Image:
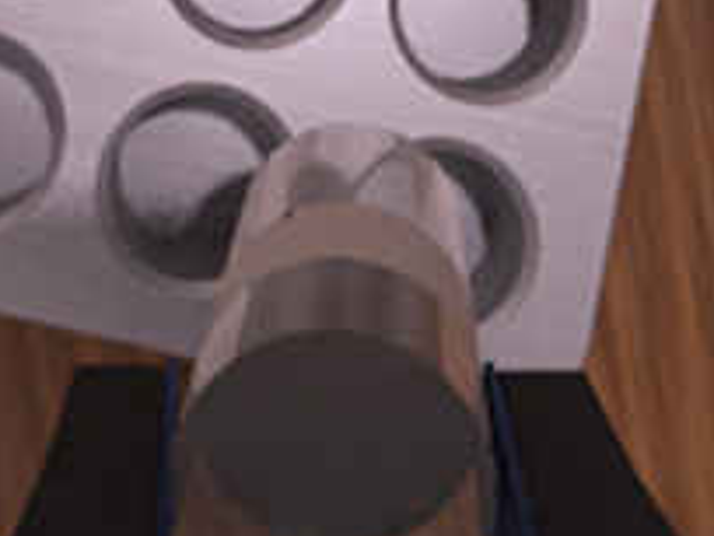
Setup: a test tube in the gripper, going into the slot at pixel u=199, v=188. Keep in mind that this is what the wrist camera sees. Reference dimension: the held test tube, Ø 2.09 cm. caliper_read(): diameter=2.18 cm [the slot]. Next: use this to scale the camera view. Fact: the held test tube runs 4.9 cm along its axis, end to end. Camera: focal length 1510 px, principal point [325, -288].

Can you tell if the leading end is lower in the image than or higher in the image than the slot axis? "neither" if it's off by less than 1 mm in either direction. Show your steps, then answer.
Leading end at [351, 227], slot at [199, 188]
Gap along the axis ≈ 35.8 mm
Pushed straight in, it lands at [325, 173]
Its miss has a component of 14.4 px toward the top of the picture
Scale that way ≈ 8.71 px/mm
Offset = 14.4 / 8.71 = 1.7 mm
=> Higher
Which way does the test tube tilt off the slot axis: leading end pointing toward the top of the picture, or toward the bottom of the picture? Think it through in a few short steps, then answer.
Leading end at [351, 227]
30 mm back along its center line: [341, 362]
If it were straight, that would be at [385, 298]
The difference has a component of 64.9 px toward the bottom of the picture
At about 13.78 px/mm, that's 64.9 / 13.78 = 4.7 mm
Its tail end leans asin(4.7 / 30) = 9° that way, so its leading end points toward the top of the picture
=> Up
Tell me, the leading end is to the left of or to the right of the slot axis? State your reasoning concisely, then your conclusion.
Leading end at [351, 227], slot at [199, 188]
Gap along the axis ≈ 35.8 mm
Pushed straight in, it lands at [325, 173]
Its miss has a component of 125.5 px right
Scale that way ≈ 8.41 px/mm
Offset = 125.5 / 8.41 = 14.9 mm
=> Right
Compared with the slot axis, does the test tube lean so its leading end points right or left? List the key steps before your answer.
Leading end at [351, 227]
30 mm back along its center line: [341, 362]
If it were straight, that would be at [385, 298]
The difference has a component of 44.1 px left
At about 13.05 px/mm, that's 44.1 / 13.05 = 3.4 mm
Its tail end leans asin(3.4 / 30) = 7° that way, so its leading end points right
=> Right
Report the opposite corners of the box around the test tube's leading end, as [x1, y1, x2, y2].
[254, 130, 449, 324]
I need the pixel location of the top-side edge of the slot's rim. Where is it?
[201, 94]
